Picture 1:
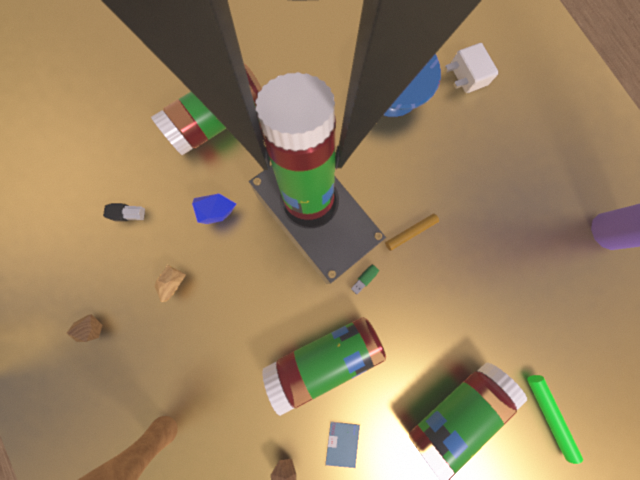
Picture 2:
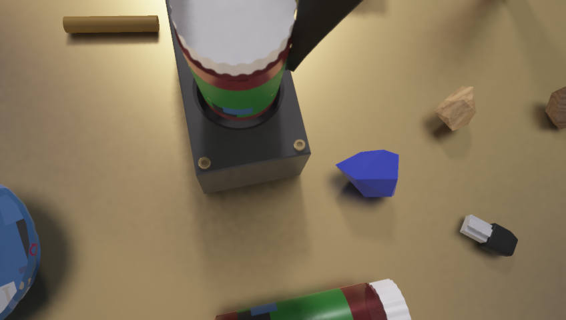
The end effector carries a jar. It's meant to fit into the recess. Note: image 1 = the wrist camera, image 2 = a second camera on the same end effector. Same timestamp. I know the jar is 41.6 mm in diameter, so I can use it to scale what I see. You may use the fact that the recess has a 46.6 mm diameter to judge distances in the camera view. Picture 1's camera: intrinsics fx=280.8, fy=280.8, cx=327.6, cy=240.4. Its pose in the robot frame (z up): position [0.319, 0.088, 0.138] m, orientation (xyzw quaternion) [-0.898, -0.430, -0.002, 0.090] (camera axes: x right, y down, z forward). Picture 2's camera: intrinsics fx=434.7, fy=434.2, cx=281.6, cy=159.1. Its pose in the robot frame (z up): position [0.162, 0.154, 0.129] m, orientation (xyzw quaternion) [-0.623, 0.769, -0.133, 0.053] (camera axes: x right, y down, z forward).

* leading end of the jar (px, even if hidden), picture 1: (308,197)
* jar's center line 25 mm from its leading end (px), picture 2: (238,70)
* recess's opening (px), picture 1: (309,199)
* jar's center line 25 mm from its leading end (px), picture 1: (306,181)
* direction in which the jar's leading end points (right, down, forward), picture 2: [-0.08, 0.08, 0.99]
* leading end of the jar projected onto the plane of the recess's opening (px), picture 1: (308,199)
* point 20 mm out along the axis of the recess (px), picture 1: (310,191)
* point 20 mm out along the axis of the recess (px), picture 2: (238,70)
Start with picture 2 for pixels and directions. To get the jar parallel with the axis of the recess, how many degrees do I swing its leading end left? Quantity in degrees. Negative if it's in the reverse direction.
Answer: 1
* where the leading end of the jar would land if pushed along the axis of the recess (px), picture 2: (239,87)
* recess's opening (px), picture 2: (238,87)
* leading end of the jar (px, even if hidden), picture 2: (239,83)
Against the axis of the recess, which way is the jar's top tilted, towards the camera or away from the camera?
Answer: towards
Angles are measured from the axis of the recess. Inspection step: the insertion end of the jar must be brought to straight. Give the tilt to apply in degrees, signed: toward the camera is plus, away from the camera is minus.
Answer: 11°
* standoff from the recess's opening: 5.3 mm
